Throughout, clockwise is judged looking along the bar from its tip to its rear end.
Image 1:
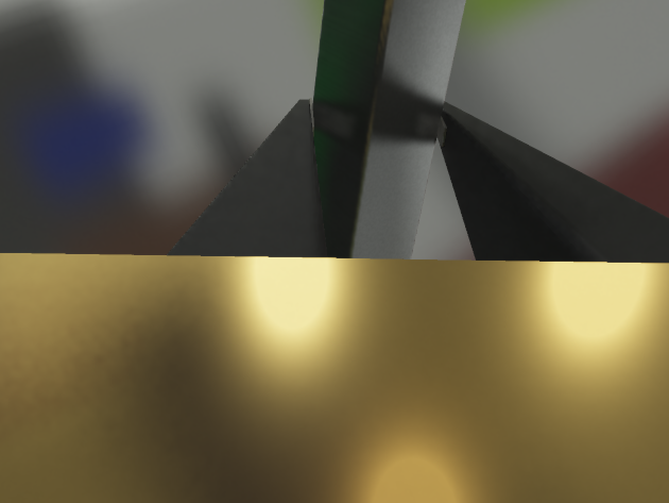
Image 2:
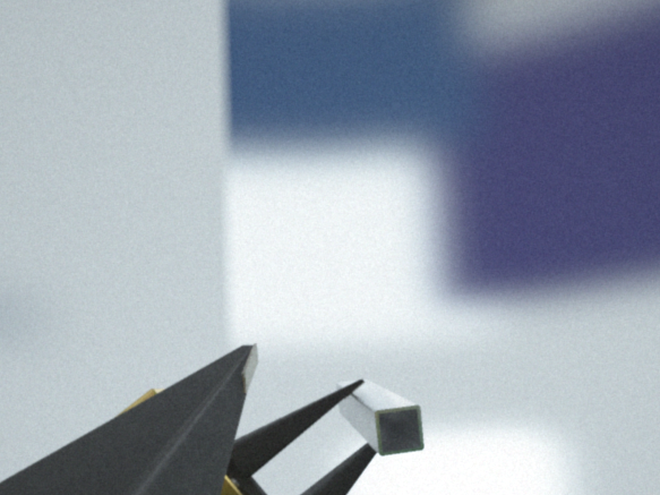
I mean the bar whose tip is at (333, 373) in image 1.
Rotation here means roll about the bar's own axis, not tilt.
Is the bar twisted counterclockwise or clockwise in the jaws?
Clockwise

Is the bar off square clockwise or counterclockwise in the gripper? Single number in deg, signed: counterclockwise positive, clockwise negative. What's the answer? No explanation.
-31.6

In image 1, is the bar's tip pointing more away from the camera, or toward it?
Away
